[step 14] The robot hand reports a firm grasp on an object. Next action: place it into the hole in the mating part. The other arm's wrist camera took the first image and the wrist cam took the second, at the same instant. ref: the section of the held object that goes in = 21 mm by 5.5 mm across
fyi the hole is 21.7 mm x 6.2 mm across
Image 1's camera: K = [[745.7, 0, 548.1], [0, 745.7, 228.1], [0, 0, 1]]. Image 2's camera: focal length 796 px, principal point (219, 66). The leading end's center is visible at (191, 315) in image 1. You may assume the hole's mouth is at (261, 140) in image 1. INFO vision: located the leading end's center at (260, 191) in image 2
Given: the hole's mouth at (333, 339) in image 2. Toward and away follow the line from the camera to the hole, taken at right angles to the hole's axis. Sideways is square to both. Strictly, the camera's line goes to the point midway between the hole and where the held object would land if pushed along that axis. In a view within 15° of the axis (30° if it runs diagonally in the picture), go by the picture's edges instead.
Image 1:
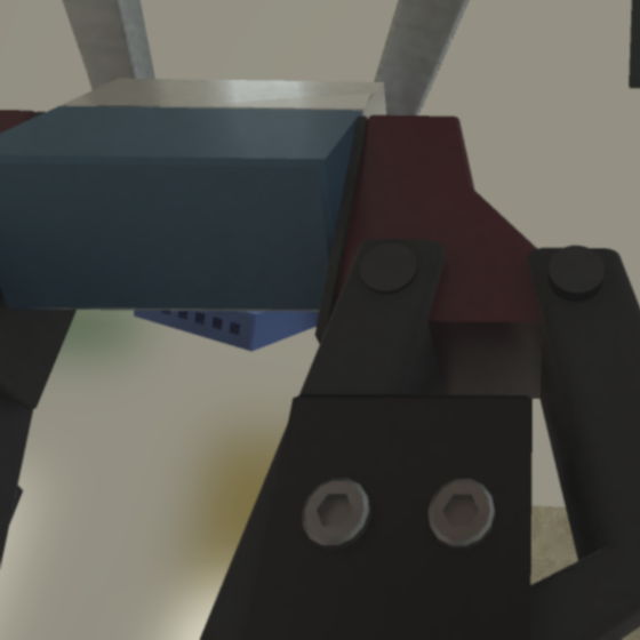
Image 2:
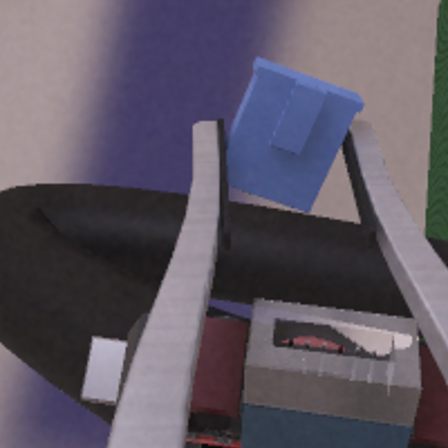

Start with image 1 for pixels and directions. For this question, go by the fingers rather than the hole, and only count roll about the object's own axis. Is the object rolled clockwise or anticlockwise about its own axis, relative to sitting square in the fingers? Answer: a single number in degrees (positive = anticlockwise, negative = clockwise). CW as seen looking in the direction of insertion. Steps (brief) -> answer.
Across its leading end, its midline runs from (189, 334) to (193, 297)
Square in the fingers, that would run from (189, 333) to (193, 297)
So it's rolled about 1° clockwise
Answer: -1

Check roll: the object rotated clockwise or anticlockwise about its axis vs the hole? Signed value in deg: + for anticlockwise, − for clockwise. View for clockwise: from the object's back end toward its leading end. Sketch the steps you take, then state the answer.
Across its leading end, its midline runs from (189, 334) to (193, 297)
Matched to the hole, that would run from (191, 334) to (191, 297)
So it's rolled about 7° anticlockwise
Answer: 7

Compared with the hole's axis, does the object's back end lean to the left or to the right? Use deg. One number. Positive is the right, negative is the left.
26

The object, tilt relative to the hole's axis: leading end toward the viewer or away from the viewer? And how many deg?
1° toward

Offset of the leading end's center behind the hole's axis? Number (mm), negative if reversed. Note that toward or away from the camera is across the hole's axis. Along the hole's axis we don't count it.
32.3

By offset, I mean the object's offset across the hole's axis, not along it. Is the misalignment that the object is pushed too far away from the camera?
Yes
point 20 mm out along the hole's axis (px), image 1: (308, 97)
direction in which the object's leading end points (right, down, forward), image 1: [-0.29, 0.10, -0.95]
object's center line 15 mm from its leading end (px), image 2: (288, 129)
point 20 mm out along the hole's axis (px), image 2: (344, 261)
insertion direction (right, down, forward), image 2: [-0.01, 0.84, 0.55]
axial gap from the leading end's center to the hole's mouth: 7.1 mm
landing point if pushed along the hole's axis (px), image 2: (259, 216)
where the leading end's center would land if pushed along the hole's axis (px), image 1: (169, 343)

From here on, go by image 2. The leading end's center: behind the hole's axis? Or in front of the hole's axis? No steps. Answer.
behind

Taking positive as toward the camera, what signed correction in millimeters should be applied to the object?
+28.9 mm
